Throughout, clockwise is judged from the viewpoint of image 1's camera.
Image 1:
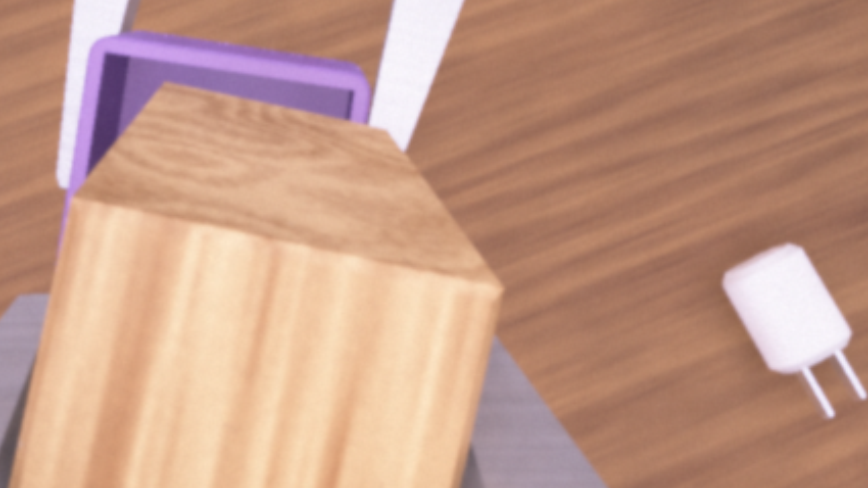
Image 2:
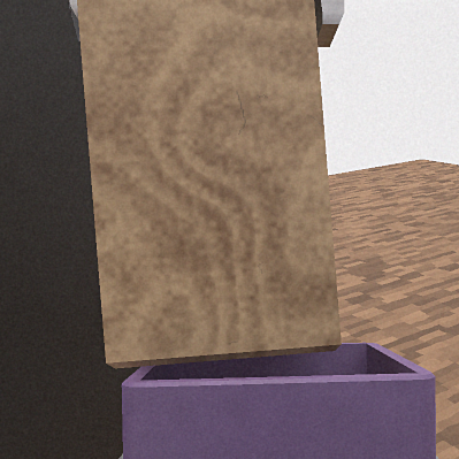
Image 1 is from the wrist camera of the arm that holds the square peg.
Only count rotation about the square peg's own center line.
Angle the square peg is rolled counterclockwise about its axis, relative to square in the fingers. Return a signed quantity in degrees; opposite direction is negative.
-12
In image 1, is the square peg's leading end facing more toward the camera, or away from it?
Away
